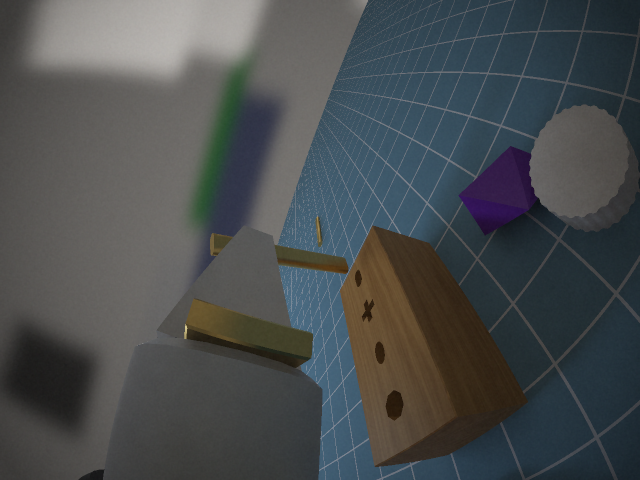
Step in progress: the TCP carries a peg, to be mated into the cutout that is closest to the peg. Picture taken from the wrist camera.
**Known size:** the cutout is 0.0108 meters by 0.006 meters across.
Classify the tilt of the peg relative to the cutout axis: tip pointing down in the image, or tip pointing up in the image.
up
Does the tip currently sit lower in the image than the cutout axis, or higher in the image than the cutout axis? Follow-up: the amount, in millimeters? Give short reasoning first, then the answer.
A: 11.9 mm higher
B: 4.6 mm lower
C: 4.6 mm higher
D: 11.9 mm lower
Tip at x=344, y=265, cutout at x=358, y=278
Gap along the axis ≈ 7.0 mm
Pushed straight in, it lands at x=356, y=268
Its miss has a component of 8.9 px up in the image
Scale that way ≈ 1.93 px/mm
Offset = 8.9 / 1.93 = 4.6 mm
Answer: C
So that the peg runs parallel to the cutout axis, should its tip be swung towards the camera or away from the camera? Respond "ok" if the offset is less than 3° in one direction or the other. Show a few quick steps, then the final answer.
If it were straight, the peg would be seen about 70° from end-on
It's seen about 46° from end-on
Its rear end leans 70 - 46 = 24° towards the camera, so its tip points away from the camera
Answer: towards
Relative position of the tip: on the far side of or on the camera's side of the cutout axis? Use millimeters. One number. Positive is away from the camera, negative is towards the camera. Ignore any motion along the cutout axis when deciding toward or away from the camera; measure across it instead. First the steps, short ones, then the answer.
Tip at x=344, y=265, cutout at x=358, y=278
Gap along the axis ≈ 7.0 mm
Pushed straight in, it lands at x=356, y=268
Its miss has a component of 4.3 px away from the camera
Scale that way ≈ 0.74 px/mm
Offset = 4.3 / 0.74 = 5.8 mm
Answer: 5.8
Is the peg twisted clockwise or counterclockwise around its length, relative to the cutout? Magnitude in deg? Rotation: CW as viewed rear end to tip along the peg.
clockwise, 17°
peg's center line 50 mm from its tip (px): x=257, y=251
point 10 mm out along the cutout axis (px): x=340, y=274
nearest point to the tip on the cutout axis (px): x=345, y=275
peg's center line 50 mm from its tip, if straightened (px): x=249, y=242
